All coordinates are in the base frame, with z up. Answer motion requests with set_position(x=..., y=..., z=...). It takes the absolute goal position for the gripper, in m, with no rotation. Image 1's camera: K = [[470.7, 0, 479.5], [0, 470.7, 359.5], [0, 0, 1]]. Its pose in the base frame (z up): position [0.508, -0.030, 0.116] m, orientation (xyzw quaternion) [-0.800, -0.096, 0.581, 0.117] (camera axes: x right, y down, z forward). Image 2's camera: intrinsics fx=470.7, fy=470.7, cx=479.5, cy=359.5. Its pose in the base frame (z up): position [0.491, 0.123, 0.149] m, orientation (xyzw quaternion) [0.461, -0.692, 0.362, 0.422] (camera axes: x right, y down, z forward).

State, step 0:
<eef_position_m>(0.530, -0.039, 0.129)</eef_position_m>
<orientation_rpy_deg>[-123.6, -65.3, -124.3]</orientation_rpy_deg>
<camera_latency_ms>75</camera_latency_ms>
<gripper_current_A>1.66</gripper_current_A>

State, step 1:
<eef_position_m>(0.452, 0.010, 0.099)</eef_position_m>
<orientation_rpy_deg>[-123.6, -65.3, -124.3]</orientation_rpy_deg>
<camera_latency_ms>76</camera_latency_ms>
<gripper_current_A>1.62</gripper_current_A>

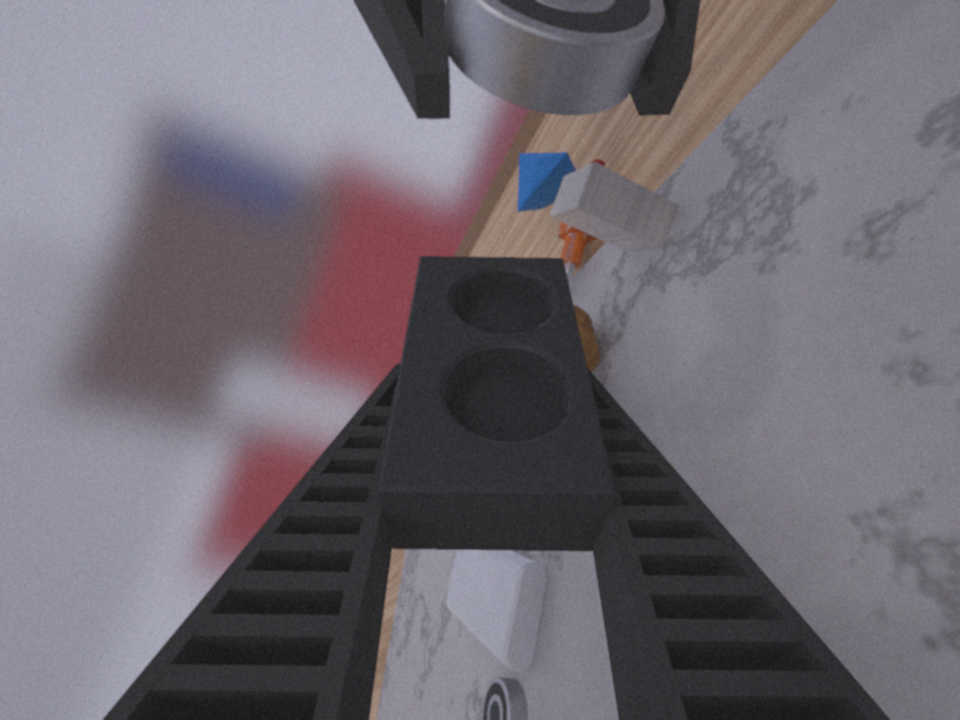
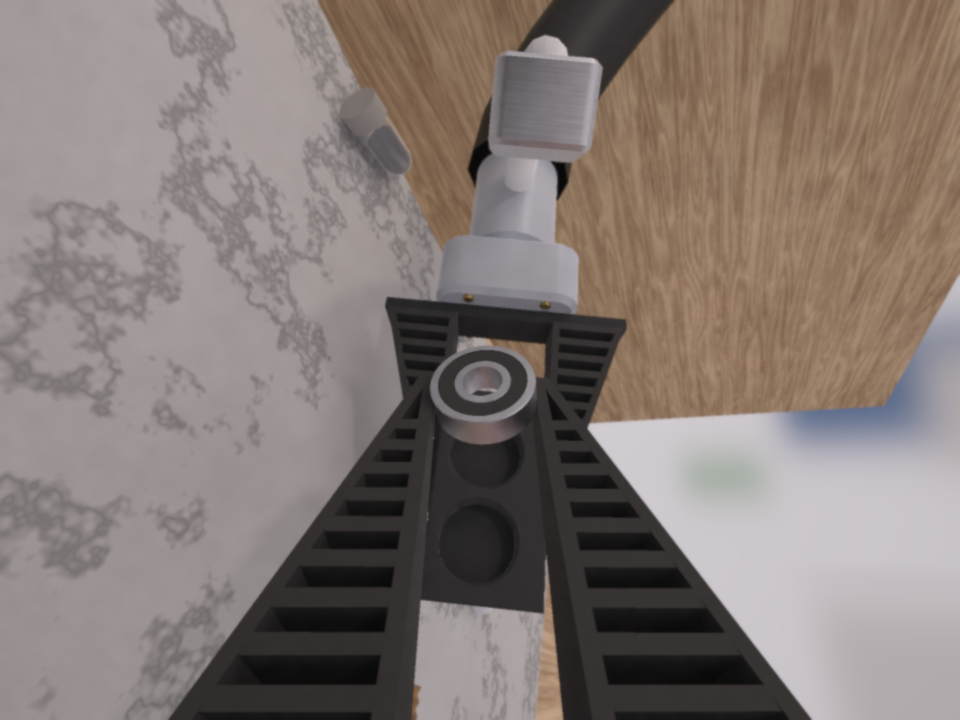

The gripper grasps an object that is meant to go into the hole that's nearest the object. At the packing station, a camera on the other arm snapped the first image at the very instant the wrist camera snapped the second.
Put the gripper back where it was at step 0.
set_position(x=0.530, y=-0.039, z=0.129)

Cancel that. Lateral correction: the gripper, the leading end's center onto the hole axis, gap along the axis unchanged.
set_position(x=0.455, y=0.006, z=0.100)
